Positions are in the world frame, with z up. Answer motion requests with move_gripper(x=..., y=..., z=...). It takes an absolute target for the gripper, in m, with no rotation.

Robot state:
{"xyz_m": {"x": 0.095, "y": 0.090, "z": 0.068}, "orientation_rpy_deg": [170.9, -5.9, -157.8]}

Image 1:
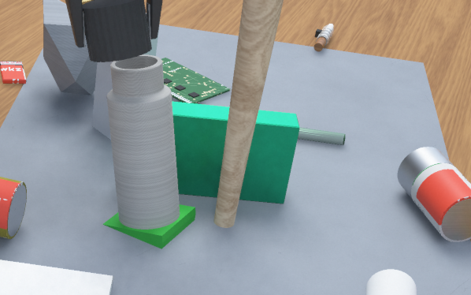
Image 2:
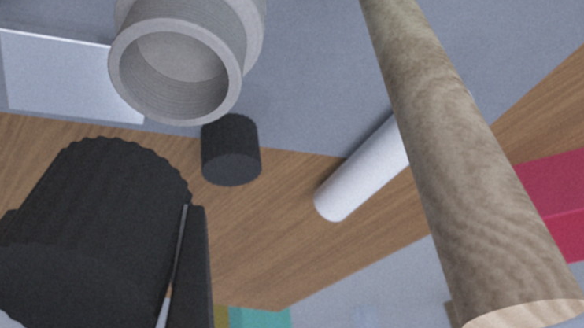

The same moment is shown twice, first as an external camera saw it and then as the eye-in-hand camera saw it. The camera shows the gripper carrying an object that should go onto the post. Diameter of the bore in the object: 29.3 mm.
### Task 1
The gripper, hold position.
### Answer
move_gripper(x=0.095, y=0.090, z=0.068)

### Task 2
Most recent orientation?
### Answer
[170.9, -5.9, -157.8]
